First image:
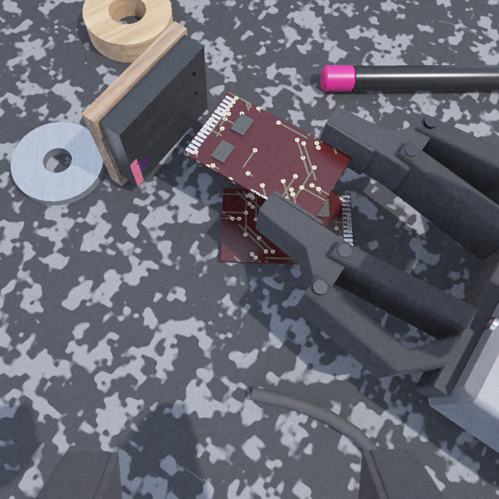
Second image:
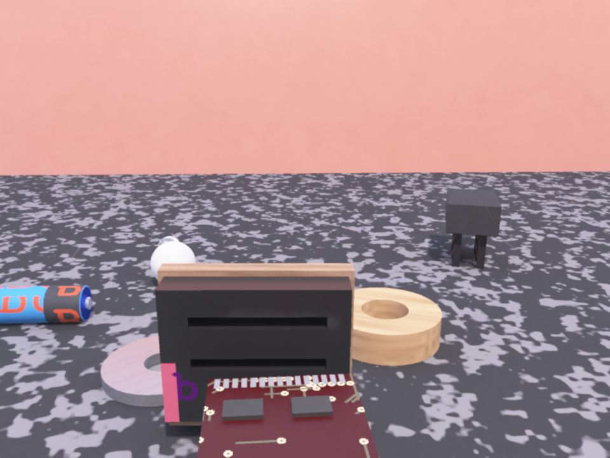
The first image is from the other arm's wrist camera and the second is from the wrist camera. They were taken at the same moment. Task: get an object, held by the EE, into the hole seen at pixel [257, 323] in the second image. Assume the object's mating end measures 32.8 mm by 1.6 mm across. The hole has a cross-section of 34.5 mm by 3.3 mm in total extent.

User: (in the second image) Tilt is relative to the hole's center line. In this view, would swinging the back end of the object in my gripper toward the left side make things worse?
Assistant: No

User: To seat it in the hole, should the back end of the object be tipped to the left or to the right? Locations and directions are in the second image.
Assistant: left

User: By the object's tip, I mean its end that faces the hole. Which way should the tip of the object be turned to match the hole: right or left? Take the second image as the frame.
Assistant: Right

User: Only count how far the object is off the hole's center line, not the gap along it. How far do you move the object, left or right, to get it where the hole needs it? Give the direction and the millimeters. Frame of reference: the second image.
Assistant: 7 mm left

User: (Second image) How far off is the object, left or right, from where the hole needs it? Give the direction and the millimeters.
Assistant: 7 mm right

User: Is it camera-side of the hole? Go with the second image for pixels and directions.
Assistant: No.

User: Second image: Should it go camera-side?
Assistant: Yes.

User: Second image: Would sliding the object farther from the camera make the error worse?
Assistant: Yes
